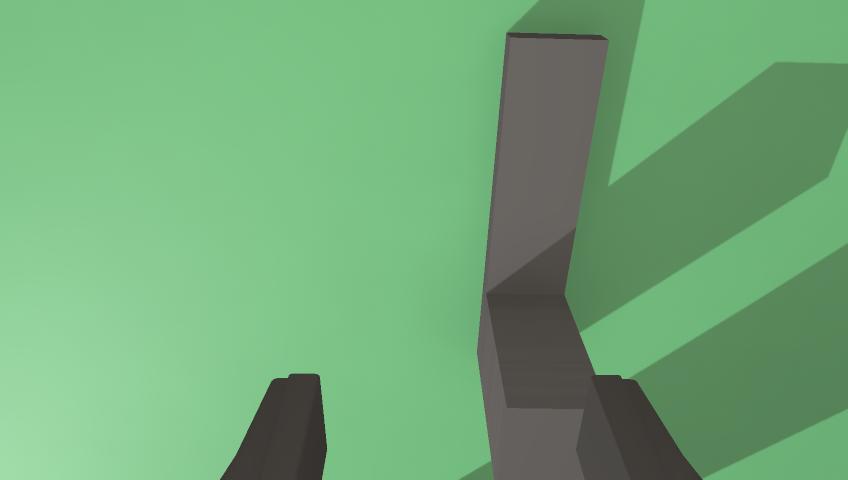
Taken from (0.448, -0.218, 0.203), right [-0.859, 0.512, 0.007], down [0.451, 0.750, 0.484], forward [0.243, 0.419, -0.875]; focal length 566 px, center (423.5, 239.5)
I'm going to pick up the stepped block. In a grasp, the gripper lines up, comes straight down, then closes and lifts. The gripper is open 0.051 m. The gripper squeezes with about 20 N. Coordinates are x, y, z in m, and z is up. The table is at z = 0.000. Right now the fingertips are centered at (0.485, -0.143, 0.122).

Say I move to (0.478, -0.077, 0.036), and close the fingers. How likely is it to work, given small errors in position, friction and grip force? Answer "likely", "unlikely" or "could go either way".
likely

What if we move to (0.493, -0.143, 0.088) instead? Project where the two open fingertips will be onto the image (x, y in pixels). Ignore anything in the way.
(320, 322) and (521, 323)

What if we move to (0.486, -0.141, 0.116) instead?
(331, 394) and (576, 395)
